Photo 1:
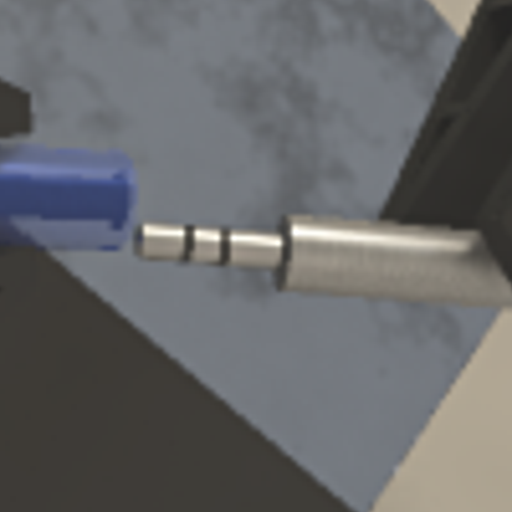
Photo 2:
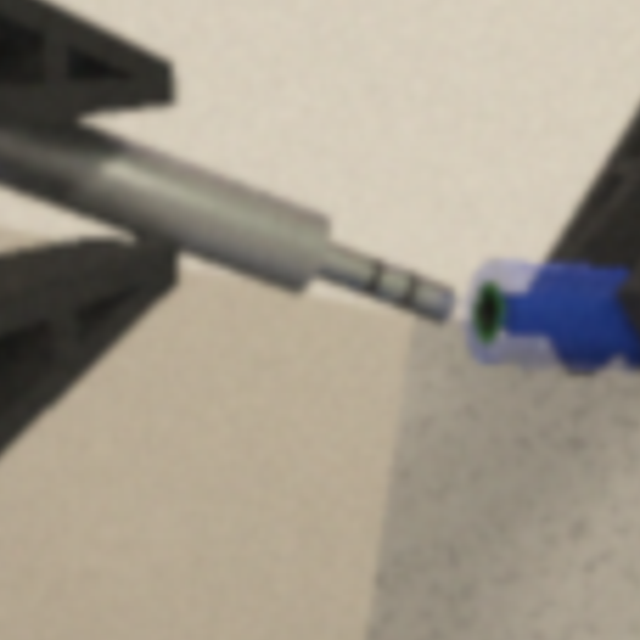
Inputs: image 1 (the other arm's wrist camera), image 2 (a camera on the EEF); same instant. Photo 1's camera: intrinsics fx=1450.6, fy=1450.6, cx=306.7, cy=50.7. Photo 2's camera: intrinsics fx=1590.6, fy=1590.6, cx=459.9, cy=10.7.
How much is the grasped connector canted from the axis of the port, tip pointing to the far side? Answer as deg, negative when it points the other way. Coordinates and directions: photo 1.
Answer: +15

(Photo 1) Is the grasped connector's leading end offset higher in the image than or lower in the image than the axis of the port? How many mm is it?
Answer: Lower, 3.6 mm

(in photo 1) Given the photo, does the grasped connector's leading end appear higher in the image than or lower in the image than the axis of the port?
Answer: Lower

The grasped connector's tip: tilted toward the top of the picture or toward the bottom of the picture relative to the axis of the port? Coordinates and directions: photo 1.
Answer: Up

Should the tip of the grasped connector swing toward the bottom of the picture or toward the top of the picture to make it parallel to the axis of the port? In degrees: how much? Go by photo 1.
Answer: Down, 3°
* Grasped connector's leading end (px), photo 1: (135, 239)
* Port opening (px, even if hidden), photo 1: (117, 200)
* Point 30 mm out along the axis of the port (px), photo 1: (391, 211)
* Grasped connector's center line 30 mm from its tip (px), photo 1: (440, 266)
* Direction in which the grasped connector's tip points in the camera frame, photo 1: [-0.96, -0.12, -0.24]
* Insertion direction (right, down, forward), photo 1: [-0.87, -0.09, -0.49]
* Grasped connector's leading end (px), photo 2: (450, 307)
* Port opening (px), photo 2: (488, 311)
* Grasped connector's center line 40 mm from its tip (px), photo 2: (20, 145)
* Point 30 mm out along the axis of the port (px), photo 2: (156, 288)
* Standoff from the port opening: 1.9 mm
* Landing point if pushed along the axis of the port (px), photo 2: (468, 308)
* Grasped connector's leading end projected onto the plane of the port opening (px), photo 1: (116, 239)

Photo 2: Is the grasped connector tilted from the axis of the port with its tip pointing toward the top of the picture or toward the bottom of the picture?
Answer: Down

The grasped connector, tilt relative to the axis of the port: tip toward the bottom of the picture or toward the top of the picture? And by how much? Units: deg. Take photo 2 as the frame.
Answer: Down, 15°

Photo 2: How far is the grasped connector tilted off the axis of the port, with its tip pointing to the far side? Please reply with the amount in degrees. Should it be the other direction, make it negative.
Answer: -3

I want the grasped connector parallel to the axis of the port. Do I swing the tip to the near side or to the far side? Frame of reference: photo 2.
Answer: Far side

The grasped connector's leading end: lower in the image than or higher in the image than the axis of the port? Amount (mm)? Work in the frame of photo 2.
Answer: Higher, 0.2 mm
